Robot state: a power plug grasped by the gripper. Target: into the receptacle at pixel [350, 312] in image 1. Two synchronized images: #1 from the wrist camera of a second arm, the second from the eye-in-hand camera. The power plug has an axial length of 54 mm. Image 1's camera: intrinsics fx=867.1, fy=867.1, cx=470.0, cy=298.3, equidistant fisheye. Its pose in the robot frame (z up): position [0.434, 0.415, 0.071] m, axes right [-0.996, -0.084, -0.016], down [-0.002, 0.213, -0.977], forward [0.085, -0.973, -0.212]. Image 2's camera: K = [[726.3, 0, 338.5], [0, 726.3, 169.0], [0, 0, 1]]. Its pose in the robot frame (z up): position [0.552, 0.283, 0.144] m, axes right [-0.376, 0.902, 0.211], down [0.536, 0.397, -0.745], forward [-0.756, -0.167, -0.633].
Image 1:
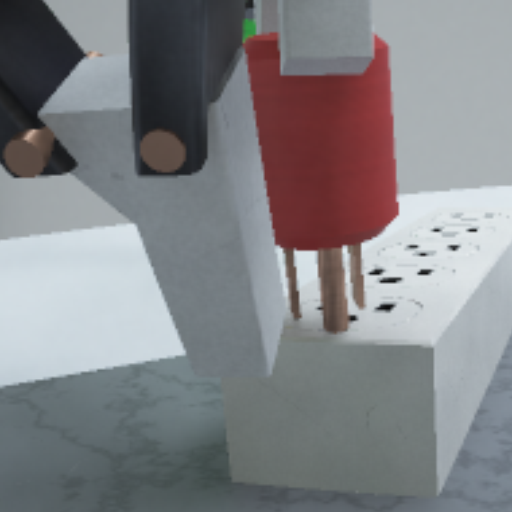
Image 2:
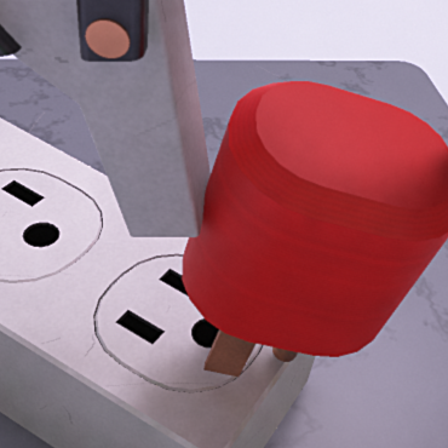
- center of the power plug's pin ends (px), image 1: (331, 318)
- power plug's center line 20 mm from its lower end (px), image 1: (321, 217)
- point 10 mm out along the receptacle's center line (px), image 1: (347, 264)
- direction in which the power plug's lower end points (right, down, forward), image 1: [0.04, 0.93, 0.36]
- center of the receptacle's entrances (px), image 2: (183, 317)
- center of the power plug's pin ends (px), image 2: (253, 345)
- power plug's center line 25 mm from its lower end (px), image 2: (294, 265)
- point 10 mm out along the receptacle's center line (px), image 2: (188, 283)
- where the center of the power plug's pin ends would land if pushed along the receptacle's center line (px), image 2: (251, 352)
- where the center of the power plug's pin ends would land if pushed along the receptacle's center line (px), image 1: (332, 329)

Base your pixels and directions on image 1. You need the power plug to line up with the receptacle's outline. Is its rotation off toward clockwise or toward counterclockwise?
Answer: It's off toward counterclockwise.

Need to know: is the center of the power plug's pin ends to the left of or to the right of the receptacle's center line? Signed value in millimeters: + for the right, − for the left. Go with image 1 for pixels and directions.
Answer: -3.7

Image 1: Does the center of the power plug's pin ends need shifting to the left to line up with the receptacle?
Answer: no

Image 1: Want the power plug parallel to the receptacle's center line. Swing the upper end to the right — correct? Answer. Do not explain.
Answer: yes

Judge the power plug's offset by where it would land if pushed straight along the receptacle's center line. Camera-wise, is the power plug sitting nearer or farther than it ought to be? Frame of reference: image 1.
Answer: nearer

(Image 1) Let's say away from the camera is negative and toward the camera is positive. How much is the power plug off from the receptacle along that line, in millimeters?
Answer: +14.1 mm

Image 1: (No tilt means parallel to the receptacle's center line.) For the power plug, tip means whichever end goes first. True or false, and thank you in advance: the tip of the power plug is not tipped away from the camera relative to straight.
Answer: False

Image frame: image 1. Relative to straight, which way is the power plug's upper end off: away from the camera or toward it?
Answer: Its upper end is off toward the camera.
